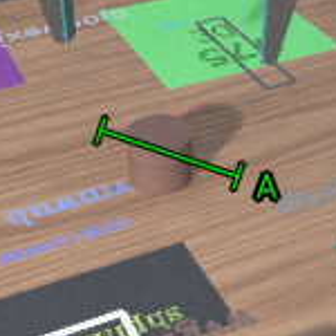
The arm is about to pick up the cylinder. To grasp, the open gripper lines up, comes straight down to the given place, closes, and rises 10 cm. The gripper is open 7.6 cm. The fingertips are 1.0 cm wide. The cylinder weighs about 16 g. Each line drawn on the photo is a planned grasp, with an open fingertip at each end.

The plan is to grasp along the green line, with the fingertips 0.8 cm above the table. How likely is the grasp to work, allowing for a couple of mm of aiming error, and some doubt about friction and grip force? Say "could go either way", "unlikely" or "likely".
likely
